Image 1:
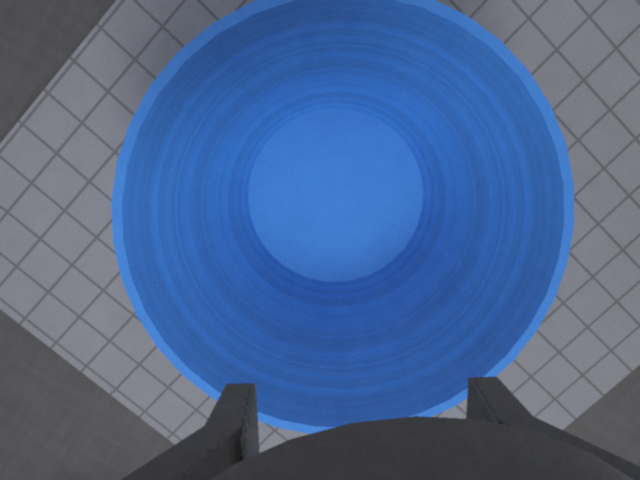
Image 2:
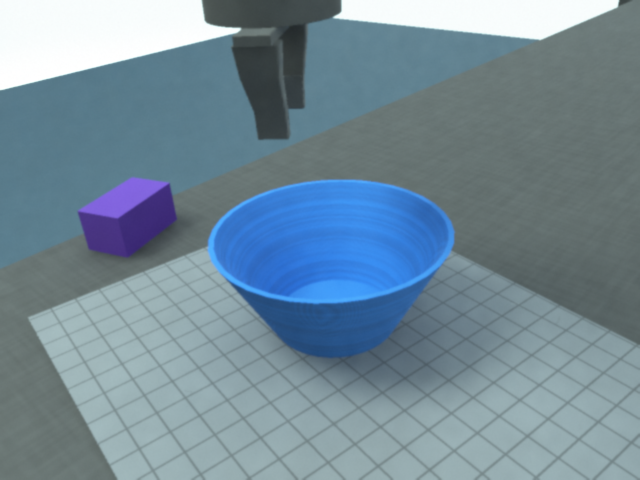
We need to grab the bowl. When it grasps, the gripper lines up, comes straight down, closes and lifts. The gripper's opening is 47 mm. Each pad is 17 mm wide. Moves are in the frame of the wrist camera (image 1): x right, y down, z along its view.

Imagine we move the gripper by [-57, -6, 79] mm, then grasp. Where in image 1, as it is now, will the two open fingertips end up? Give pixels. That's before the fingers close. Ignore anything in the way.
[127, 333] and [254, 330]

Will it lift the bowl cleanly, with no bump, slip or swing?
No.

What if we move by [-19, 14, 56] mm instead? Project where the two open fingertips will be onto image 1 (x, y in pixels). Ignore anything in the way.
[220, 405] and [364, 401]

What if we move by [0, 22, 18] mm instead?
[265, 479] and [447, 474]

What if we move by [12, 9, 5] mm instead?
[312, 448] and [511, 442]

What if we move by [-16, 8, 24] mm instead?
[210, 417] and [385, 413]

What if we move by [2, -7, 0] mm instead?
[265, 389] and [473, 383]

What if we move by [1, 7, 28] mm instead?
[273, 411] and [443, 407]
